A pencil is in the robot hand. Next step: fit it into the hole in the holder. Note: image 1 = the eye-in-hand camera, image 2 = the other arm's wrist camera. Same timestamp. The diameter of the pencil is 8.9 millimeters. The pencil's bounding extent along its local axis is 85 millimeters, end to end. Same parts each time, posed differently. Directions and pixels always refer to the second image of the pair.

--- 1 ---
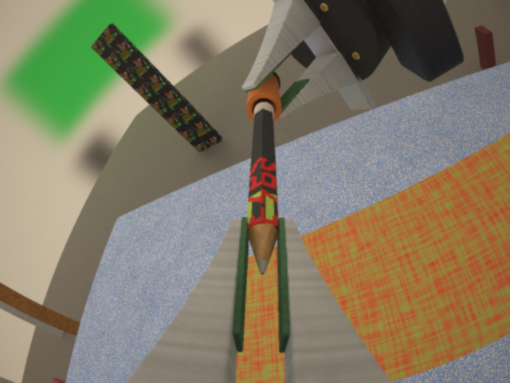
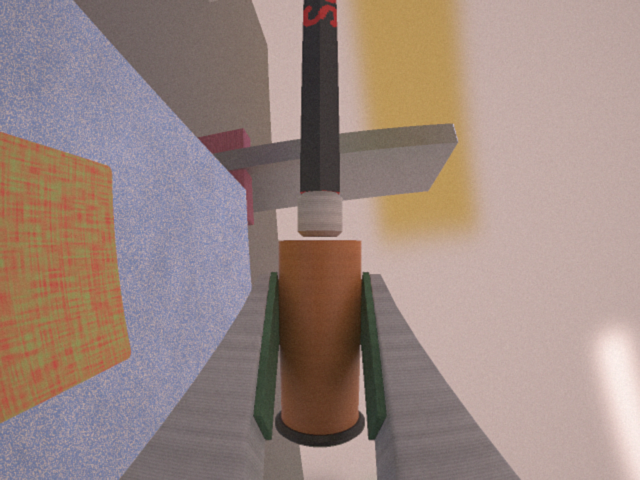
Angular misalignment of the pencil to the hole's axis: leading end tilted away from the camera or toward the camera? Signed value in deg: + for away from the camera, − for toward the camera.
0
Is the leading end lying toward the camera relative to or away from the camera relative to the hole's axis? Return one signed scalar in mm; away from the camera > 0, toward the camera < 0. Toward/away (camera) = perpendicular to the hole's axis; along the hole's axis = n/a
0.0
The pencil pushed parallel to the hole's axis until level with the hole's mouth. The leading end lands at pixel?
(319, 240)
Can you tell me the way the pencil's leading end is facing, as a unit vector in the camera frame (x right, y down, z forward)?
[0.00, 1.00, -0.02]

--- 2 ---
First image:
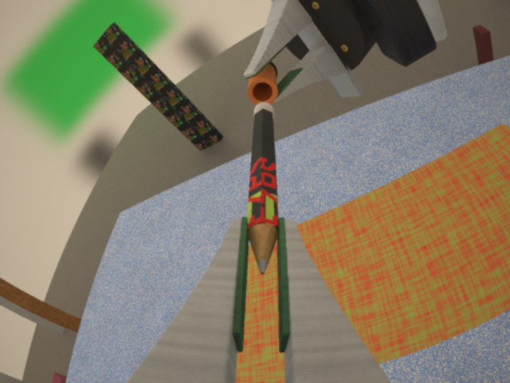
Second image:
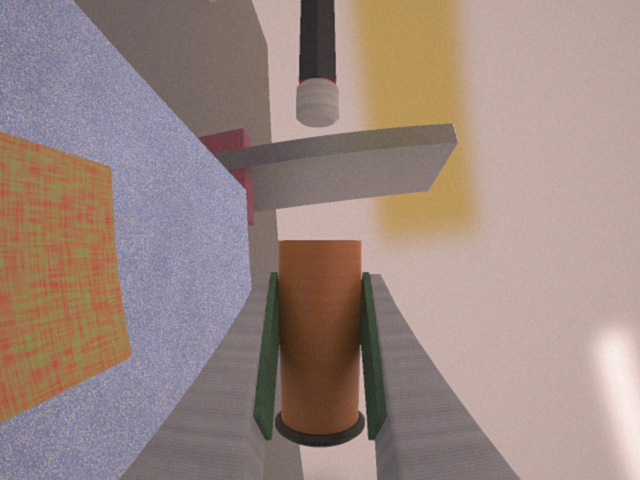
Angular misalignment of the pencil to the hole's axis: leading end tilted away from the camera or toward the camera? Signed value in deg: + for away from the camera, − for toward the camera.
0
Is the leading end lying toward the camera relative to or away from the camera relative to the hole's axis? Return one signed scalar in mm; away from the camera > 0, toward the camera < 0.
-0.7
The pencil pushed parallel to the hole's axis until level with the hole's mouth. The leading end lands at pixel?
(317, 240)
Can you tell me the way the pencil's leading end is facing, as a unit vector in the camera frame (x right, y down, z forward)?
[0.00, 1.00, -0.02]
